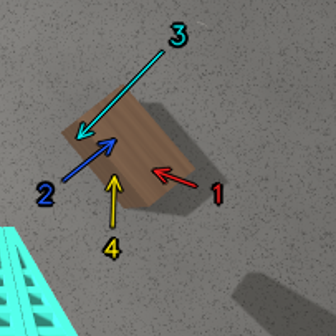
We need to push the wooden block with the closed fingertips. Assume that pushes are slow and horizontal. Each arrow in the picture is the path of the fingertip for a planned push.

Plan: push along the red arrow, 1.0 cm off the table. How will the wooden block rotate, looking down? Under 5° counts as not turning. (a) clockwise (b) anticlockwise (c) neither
c
